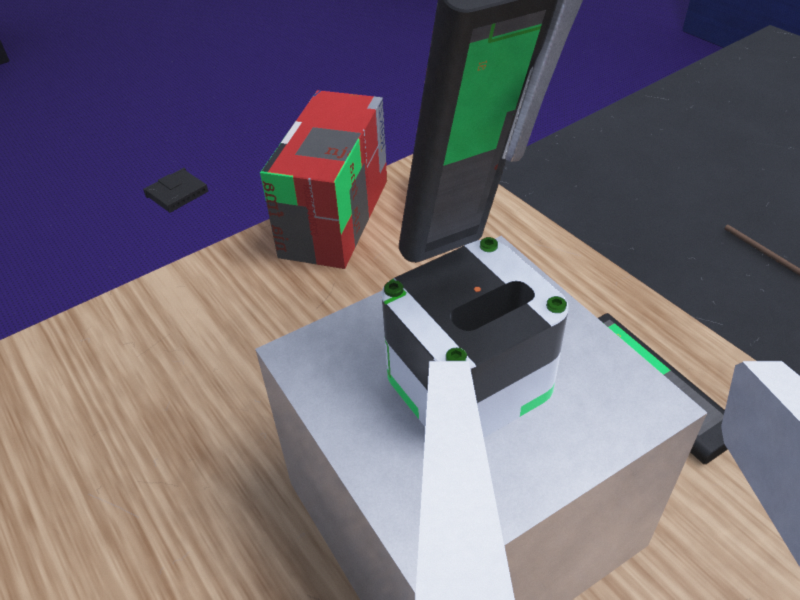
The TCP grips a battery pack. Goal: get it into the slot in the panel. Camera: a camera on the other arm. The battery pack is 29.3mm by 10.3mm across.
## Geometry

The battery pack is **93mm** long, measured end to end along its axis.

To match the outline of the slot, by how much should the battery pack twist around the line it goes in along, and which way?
Anticlockwise, 5°.
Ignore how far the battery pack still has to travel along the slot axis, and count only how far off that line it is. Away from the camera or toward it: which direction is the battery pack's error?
Away from the camera.
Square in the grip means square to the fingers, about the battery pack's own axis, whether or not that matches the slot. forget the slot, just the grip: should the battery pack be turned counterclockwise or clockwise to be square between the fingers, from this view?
counterclockwise
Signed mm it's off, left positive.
17.4 mm
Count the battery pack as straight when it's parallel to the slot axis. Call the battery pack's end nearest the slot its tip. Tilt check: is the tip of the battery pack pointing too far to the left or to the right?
left
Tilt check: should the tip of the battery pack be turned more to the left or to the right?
right
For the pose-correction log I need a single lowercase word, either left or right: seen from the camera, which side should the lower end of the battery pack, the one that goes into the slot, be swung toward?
right
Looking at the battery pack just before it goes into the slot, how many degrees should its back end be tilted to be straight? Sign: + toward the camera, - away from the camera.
-13°
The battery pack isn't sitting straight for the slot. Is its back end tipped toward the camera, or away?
Toward
